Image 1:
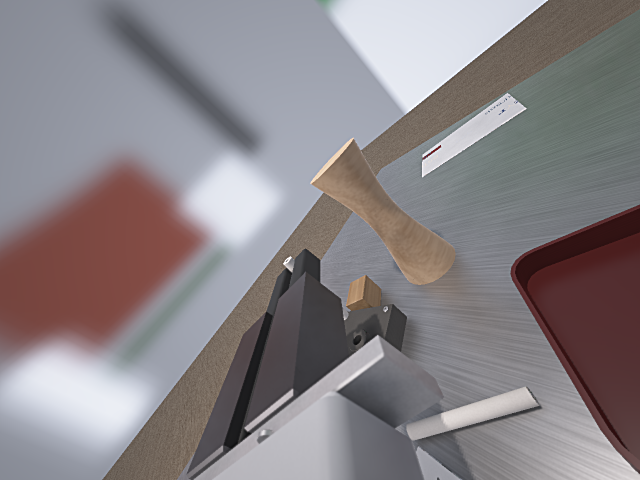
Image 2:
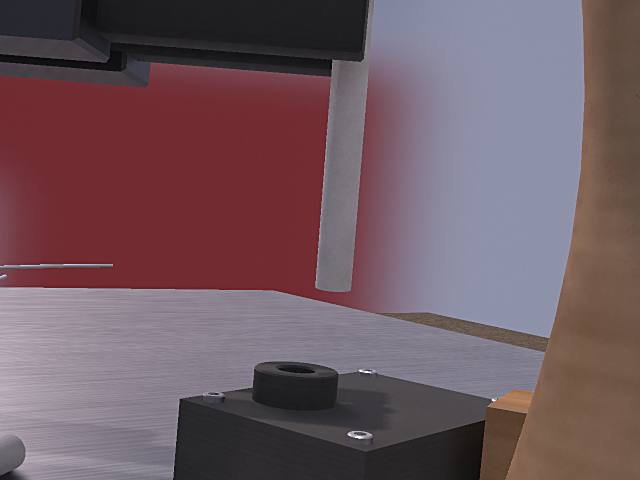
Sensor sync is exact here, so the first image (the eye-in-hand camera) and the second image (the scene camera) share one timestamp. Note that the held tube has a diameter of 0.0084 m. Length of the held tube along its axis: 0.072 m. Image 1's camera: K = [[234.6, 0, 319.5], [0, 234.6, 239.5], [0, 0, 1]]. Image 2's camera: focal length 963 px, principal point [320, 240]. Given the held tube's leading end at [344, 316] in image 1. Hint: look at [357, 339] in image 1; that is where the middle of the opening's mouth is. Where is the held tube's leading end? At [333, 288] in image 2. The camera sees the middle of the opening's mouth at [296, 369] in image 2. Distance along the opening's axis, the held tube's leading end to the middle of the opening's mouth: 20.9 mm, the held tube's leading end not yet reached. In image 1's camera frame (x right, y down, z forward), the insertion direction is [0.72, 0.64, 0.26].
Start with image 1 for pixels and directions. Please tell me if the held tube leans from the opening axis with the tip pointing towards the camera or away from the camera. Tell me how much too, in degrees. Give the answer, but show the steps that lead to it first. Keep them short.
If it were straight, the held tube would be seen about 59° from end-on
It's seen about 56° from end-on
Its back end leans 59 - 56 = 3° towards the camera, so its tip points away from the camera
=> away, 3 degrees
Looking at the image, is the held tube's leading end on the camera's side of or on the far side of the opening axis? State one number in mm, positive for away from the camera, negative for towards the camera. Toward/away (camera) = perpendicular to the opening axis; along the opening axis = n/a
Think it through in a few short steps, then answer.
Image 1: tip at [344, 316], opening at [357, 339]
Image 2: tip at [333, 288], opening at [296, 369]
Let g be the gap along the axis, d the offset away from image 1's camera, and s the offset downward in image 1
s ≈ -9.0 mm
In image 1 it looks 18.8 mm out along the axis: 0.81 g + 0.59 d + 0.01 s = 18.8
In image 2 it looks 6.8 mm across the axis (right is positive): 0.92 d - 0.4 s = 6.8
Solving: g = 20.8 mm, d = 3.5 mm
=> 3.5
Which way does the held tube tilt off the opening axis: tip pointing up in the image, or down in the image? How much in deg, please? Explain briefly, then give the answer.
Tip at [344, 316]
50 mm back along its center line: [306, 279]
If it were straight, that would be at [302, 282]
The difference has a component of 4.6 px up in the image
At about 1.25 px/mm, that's 4.6 / 1.25 = 3.7 mm
Its back end leans asin(3.7 / 50) = 4° that way, so its tip points down in the image
=> down, 4 degrees
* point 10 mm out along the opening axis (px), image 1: [349, 333]
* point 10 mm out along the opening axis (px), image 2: [300, 328]
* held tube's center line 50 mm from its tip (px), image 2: [350, 72]
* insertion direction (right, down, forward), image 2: [-0.09, 1.00, 0.04]
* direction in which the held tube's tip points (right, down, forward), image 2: [-0.07, 0.99, 0.13]
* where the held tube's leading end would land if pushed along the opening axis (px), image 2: [325, 376]
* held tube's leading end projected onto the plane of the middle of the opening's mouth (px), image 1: [361, 329]
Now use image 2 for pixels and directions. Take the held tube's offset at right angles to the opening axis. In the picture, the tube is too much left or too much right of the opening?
Too much right
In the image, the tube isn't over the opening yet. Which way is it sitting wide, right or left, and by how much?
Right, 6.9 mm
